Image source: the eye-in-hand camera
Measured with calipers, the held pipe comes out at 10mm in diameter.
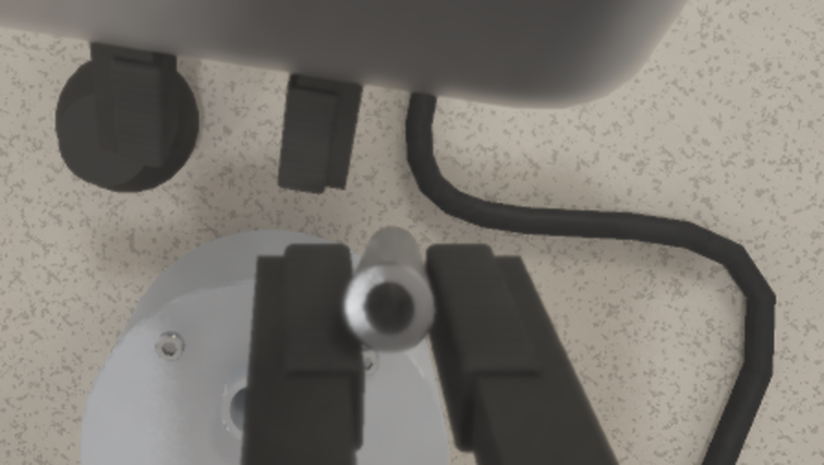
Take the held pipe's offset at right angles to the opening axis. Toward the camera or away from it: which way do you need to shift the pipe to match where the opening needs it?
Away

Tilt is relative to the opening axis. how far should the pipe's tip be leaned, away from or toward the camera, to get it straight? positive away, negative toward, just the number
-15°

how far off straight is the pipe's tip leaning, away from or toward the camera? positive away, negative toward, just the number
+15°

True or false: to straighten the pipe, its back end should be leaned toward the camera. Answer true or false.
false

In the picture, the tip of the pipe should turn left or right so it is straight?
left

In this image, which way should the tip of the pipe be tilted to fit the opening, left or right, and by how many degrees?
Left, 5 degrees

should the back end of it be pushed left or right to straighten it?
right

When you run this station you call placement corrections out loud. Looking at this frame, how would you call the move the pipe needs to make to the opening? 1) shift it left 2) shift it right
1
